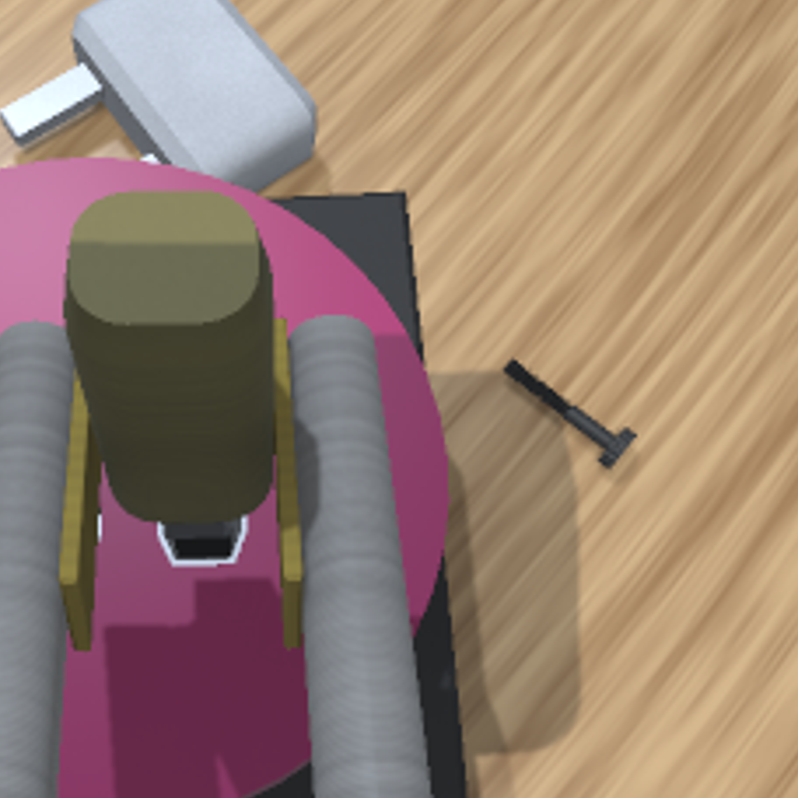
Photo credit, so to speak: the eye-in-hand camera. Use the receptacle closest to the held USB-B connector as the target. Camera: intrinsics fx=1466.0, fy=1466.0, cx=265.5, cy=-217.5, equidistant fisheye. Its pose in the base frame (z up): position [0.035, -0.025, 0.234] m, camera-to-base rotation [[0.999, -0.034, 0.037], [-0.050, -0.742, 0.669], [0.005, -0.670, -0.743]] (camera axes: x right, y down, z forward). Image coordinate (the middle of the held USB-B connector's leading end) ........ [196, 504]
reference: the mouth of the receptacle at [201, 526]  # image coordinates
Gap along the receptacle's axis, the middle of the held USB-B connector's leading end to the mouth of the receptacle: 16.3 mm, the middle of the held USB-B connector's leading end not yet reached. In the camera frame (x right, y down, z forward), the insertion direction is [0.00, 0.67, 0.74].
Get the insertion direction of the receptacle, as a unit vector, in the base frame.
[0.00, 0.00, -1.00]
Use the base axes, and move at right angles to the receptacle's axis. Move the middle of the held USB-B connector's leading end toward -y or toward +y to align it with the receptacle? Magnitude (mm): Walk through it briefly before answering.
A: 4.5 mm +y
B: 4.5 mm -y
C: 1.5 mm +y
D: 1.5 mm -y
Move to the right ≈ -0.1 mm, along [1.00, -0.05, 0.00]
Move toward the bottom of the picture ≈ -1.5 mm, along [-0.05, -1.00, 0.00]
y: -0.1 × -0.05 + -1.5 × -1.0 = 1.5 mm
Answer: C
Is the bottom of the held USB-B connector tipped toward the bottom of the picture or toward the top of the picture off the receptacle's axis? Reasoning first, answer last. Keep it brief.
Bottom at [196, 504]
50 mm back along its center line: [166, 276]
If it were straight, that would be at [169, 332]
The difference has a component of 56.5 px toward the top of the picture
At about 13.26 px/mm, that's 56.5 / 13.26 = 4.3 mm
Its top leans asin(4.3 / 50) = 5° that way, so its bottom points toward the bottom of the picture
Answer: down
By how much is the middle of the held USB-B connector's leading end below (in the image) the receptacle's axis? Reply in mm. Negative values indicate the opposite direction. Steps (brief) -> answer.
Bottom at [196, 504], receptacle at [201, 526]
Gap along the axis ≈ 16.3 mm
Pushed straight in, it lands at [202, 539]
Its miss has a component of 13.0 px toward the bottom of the picture
Scale that way ≈ 8.62 px/mm
Offset = 13.0 / 8.62 = 1.5 mm
Answer: +1.5
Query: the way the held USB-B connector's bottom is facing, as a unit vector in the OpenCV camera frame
[0.00, 0.73, 0.68]
